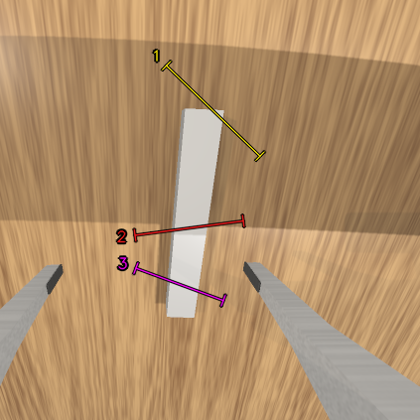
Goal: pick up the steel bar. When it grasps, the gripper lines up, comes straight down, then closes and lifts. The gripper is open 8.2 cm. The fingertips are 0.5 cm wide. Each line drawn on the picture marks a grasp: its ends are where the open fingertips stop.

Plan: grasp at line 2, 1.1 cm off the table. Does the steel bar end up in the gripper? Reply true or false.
true
